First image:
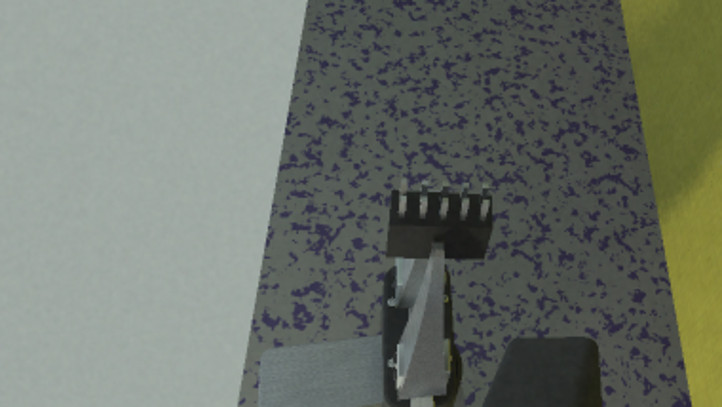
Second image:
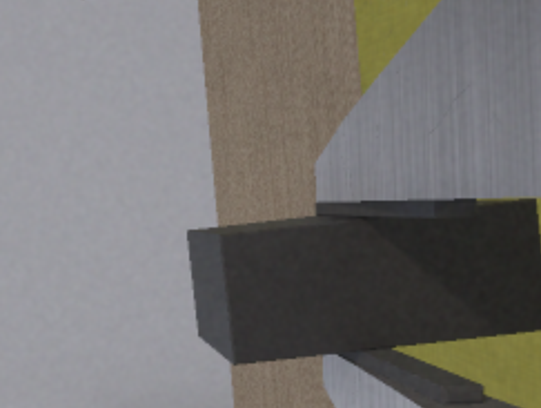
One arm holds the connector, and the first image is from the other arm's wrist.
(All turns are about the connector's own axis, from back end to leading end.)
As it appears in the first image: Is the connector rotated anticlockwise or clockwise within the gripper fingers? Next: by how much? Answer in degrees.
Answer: 4° clockwise
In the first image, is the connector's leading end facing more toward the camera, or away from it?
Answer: toward
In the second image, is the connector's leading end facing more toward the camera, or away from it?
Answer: away
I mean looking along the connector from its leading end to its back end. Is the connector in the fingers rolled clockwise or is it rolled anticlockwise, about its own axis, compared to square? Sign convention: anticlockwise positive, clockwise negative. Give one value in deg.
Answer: -4
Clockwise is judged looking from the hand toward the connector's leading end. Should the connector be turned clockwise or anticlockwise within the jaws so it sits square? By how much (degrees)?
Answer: 4° clockwise
